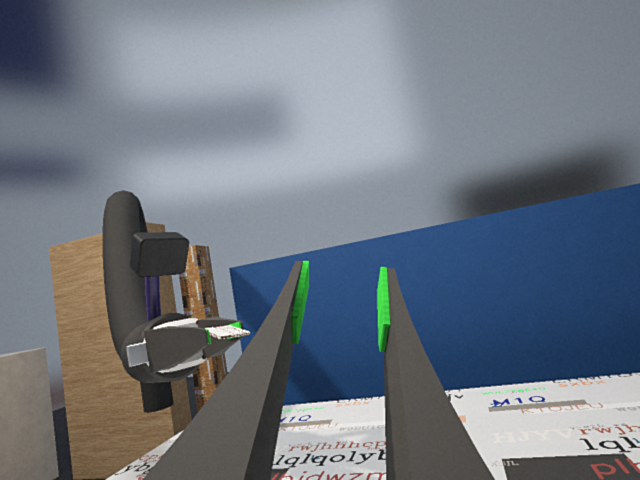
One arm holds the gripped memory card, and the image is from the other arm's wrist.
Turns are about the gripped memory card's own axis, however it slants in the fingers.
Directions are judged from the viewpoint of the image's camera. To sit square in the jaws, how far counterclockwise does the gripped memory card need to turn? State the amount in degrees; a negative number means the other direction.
5

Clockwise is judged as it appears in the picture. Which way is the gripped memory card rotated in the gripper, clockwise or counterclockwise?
clockwise
